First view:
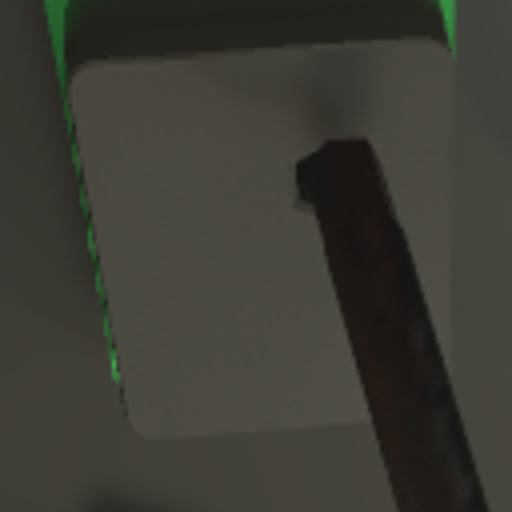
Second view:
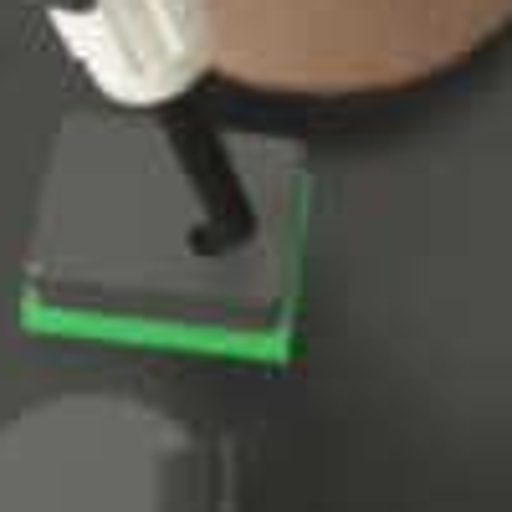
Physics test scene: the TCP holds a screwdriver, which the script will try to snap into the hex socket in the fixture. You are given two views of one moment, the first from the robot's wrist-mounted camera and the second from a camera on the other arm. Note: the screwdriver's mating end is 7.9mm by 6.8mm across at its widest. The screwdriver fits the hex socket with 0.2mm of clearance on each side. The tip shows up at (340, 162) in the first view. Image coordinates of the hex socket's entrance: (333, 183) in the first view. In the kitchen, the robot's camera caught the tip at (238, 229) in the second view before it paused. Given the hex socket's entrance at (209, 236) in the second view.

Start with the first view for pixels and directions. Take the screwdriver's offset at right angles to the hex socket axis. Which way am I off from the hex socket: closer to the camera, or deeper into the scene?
Closer to the camera.
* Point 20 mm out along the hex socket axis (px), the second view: (207, 166)
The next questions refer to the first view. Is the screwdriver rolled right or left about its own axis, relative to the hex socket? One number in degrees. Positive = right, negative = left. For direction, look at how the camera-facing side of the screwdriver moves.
-21
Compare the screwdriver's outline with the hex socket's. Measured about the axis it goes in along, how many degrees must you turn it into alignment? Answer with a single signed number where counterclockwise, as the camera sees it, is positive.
-21 degrees
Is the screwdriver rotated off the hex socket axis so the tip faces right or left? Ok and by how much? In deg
6 degrees left
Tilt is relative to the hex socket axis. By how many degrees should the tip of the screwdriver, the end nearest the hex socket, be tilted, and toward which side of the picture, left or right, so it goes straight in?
6° to the right
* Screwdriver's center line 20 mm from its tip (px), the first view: (390, 332)
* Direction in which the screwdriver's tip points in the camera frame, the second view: [0.19, 0.34, 0.92]
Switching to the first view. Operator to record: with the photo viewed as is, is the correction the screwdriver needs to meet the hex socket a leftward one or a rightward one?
Leftward
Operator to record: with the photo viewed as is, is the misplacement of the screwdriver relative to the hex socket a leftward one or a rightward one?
Rightward
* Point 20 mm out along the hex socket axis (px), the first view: (353, 318)
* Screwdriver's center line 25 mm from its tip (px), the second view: (201, 153)
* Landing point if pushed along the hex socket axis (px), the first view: (336, 135)
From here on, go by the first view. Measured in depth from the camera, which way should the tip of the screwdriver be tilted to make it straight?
Away from the camera
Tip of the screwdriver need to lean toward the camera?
No
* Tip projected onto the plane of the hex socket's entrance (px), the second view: (238, 242)
